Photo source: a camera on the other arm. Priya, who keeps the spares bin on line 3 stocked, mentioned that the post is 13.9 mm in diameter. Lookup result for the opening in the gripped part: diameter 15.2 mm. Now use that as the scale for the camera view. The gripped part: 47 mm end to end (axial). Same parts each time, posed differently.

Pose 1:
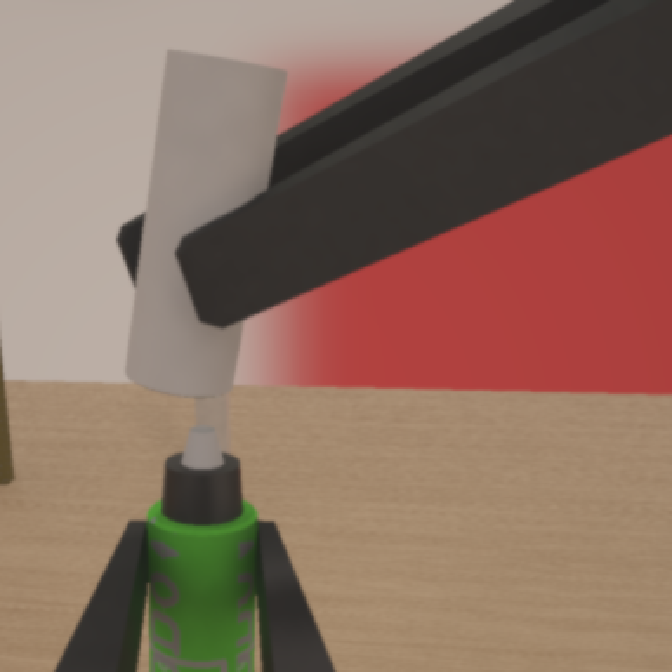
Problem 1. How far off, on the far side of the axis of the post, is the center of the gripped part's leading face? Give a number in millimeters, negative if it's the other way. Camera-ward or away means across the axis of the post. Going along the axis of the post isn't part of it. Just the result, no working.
-2.3

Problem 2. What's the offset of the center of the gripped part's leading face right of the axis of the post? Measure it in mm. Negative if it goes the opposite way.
-3.8
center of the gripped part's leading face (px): (178, 380)
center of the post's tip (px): (202, 429)
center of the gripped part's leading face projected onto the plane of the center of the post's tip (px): (179, 433)

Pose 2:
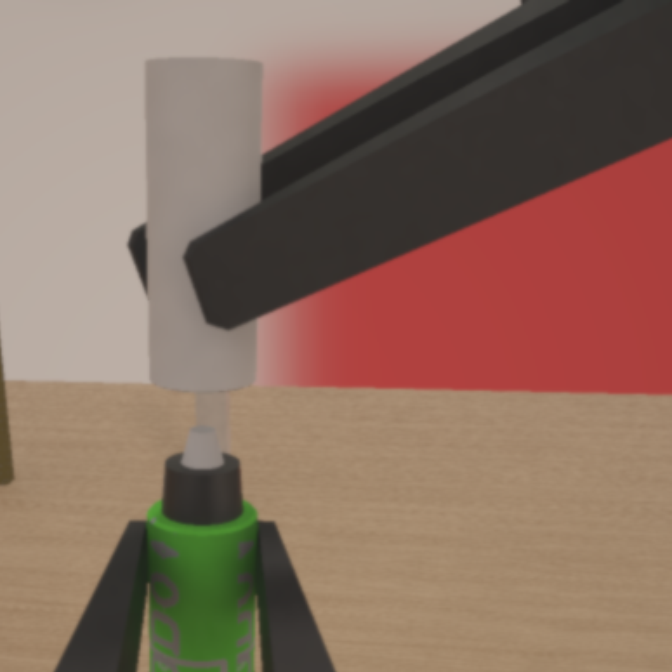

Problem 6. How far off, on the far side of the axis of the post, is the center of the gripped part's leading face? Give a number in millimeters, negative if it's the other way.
0.0

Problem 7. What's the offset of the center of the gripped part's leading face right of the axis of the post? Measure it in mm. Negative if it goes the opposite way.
0.0
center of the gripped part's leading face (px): (202, 380)
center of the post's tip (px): (202, 429)
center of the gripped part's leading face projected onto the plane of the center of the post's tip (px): (202, 429)
